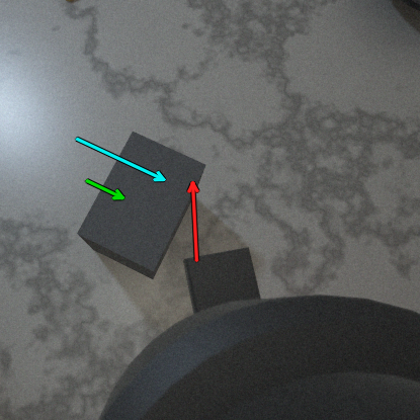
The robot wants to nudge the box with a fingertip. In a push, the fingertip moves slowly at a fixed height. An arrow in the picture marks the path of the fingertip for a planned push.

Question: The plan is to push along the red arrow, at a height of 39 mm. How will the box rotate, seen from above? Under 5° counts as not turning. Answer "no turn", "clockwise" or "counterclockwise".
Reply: counterclockwise
